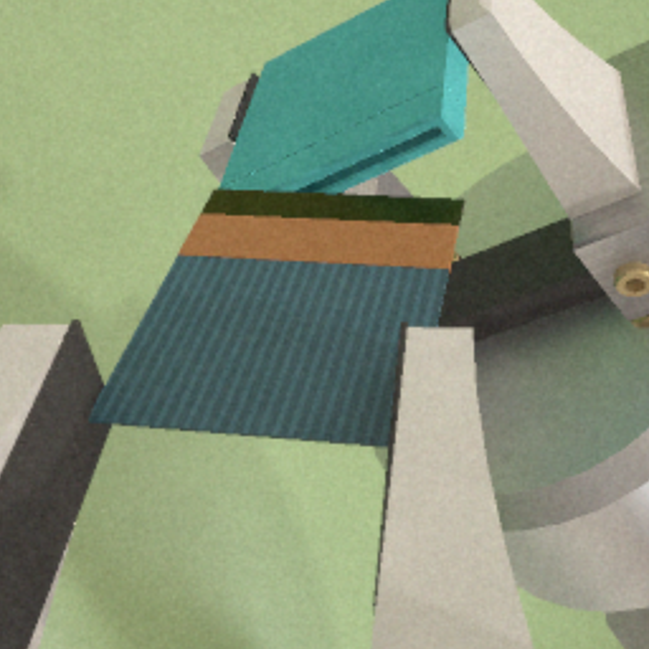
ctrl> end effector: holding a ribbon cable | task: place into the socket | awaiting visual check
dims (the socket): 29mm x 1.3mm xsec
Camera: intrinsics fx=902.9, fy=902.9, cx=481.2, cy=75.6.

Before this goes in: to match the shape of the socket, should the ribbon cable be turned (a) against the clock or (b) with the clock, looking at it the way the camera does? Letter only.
a
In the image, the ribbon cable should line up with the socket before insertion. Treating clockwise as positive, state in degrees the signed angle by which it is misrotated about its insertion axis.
+27°
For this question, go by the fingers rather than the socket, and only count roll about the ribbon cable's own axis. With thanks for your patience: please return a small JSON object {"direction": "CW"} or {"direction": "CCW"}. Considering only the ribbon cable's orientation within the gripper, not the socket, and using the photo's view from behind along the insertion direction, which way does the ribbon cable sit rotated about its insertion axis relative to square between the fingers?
{"direction": "CCW"}
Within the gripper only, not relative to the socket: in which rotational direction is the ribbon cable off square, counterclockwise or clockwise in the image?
Counterclockwise
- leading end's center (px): (336, 195)
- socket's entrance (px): (330, 181)
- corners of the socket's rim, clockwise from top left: (226, 223), (436, 128), (443, 136), (233, 230)
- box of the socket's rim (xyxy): [226, 128, 443, 230]
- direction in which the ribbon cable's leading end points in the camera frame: [0.14, -0.57, 0.81]
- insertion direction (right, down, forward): [0.02, -0.60, 0.80]
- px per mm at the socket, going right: 9.1
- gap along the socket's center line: 2.3 mm
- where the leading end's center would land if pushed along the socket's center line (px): (340, 180)
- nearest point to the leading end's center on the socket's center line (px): (326, 196)
